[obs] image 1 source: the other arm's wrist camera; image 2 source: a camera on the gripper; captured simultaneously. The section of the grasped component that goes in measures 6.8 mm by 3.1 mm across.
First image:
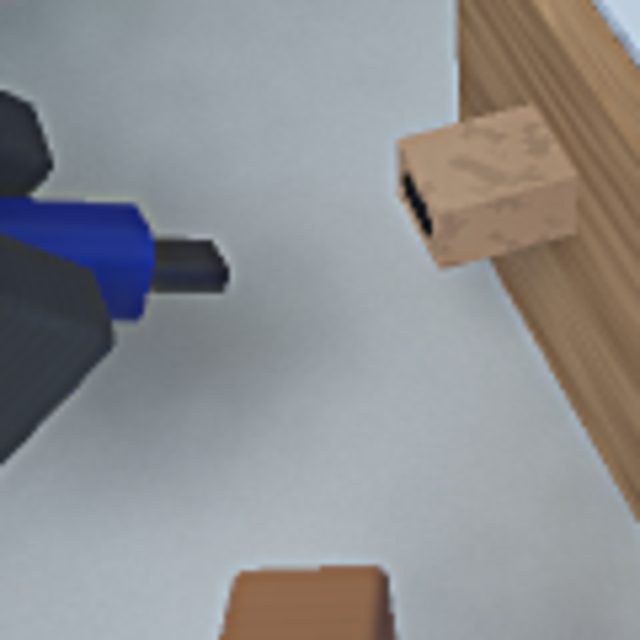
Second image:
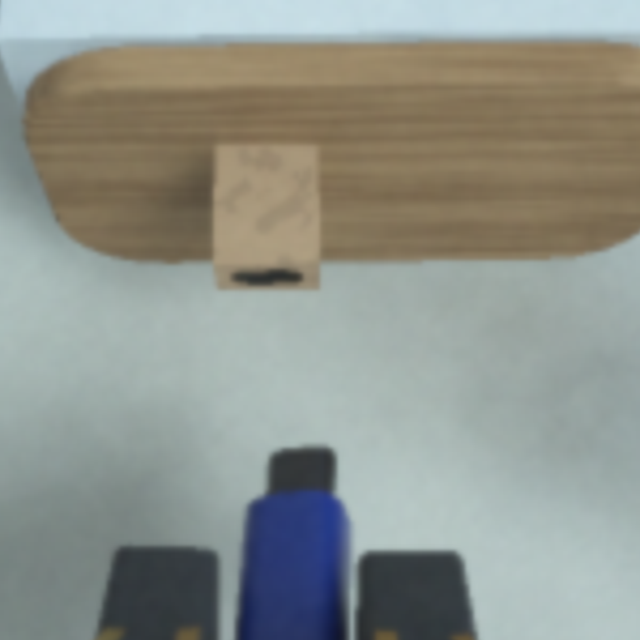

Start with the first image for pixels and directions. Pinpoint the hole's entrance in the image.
[417, 204]
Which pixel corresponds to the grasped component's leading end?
[216, 266]
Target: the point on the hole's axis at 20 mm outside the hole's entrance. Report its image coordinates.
[207, 261]
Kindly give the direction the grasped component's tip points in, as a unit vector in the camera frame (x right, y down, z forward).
[0.86, 0.05, 0.51]
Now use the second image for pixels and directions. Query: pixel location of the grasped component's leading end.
[302, 456]
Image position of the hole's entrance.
[267, 277]
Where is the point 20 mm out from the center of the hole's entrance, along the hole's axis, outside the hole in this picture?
[265, 462]
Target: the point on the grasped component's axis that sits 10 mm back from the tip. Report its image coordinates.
[297, 542]
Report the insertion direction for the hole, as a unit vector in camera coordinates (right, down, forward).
[0.01, -0.89, 0.46]
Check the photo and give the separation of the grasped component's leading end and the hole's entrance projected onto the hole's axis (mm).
20
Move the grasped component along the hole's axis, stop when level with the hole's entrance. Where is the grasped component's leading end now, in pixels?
[302, 266]
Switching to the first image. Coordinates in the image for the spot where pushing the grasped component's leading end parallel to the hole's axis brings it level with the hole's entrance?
[431, 208]
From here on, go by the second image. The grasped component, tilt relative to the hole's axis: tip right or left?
Right
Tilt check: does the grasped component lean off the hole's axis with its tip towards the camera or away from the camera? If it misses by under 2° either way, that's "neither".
Away
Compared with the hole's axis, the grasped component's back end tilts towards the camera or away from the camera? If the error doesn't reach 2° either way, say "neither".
Towards
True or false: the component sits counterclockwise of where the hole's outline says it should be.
True.
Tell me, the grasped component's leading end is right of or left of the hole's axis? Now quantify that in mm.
4 mm right
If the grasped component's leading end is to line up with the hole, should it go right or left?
Left
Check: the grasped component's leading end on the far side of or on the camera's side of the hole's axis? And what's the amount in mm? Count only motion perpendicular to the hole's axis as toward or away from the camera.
3 mm to the camera's side
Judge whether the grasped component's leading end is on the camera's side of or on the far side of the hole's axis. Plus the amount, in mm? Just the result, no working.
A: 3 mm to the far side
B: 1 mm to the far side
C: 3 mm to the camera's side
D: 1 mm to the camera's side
C
